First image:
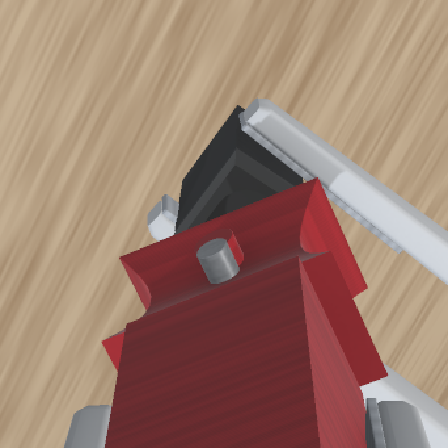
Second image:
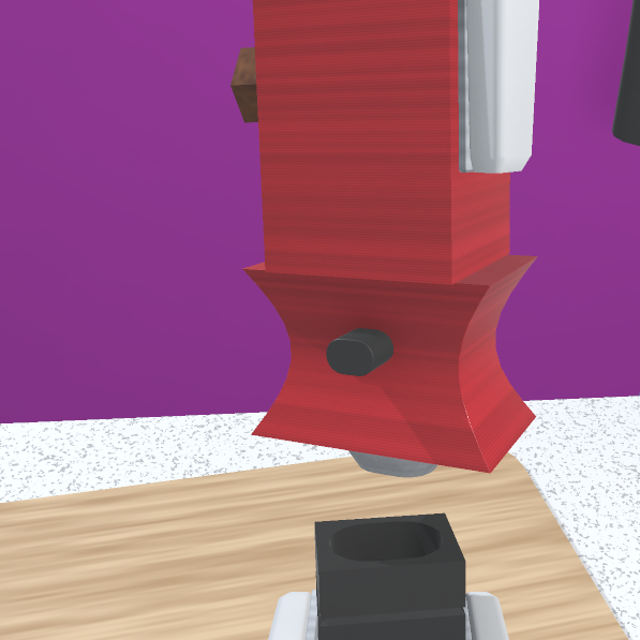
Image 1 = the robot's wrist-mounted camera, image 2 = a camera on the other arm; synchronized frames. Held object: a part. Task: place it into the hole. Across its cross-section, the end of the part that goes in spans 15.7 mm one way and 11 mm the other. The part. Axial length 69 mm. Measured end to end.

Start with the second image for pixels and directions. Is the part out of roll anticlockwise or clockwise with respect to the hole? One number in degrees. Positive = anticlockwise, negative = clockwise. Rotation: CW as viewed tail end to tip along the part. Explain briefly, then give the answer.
Across its tip, its midline runs from (361, 458) to (433, 469)
Matched to the hole, that would run from (357, 466) to (435, 461)
So it's rolled about 32° clockwise
Answer: -32

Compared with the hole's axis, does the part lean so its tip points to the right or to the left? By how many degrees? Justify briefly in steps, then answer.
Tip at (397, 463)
50 mm back along its center line: (389, 100)
If it were straight, that would be at (391, 100)
The difference has a component of 2.6 px to the left
At about 7.66 px/mm, that's 2.6 / 7.66 = 0.3 mm
Its tail end leans asin(0.3 / 50) = 0° that way
Answer: 0°

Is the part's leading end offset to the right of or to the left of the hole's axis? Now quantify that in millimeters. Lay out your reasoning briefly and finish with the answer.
Tip at (397, 463), hole at (386, 540)
Gap along the axis ≈ 11.2 mm
Pushed straight in, it lands at (398, 539)
Its miss has a component of 12.0 px to the right
Scale that way ≈ 7.07 px/mm
Offset = 12.0 / 7.07 = 1.7 mm
Answer: Right, 1.7 mm

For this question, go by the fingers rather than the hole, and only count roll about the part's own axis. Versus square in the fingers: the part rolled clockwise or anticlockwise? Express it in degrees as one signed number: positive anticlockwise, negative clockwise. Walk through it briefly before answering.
Across its tip, its midline runs from (361, 458) to (433, 469)
Square in the fingers, that would run from (371, 453) to (424, 475)
So it's rolled about 23° anticlockwise
Answer: +23

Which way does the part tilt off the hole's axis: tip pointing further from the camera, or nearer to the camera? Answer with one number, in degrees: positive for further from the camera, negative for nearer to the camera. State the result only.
+2

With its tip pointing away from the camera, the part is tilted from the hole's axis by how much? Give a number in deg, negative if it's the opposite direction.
+2
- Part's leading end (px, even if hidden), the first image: (243, 254)
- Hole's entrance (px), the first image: (238, 231)
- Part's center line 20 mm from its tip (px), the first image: (244, 323)
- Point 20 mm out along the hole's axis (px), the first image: (236, 289)
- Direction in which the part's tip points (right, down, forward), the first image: [0.00, -0.25, 0.97]
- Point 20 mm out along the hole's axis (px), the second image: (383, 403)
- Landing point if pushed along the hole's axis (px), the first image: (244, 224)
